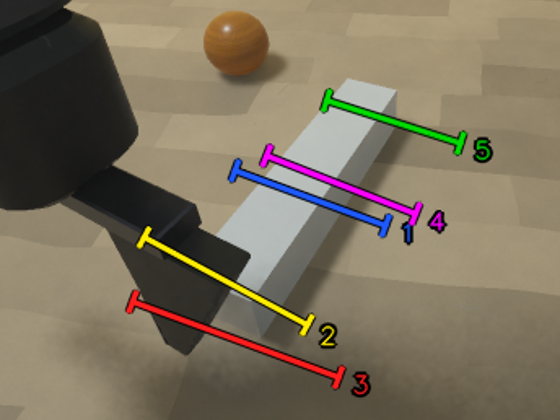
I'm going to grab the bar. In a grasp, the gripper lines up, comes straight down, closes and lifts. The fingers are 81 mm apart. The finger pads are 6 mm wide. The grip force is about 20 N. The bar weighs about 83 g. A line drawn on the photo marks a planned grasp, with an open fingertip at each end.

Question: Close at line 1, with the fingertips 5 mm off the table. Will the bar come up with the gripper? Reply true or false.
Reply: true
